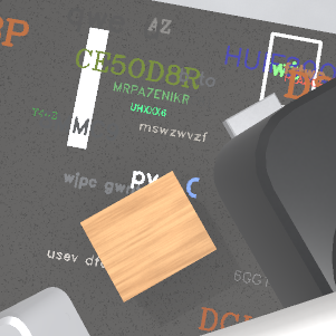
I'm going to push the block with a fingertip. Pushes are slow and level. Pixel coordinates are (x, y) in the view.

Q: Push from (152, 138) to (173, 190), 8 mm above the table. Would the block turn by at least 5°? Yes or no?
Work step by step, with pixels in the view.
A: In the view, it goes mostly down.
The center of mass is at (147, 233).
The push's line passes right of the center of mass.
Pushing down, right of the center of mass, turns it clockwise.
Answer: Yes
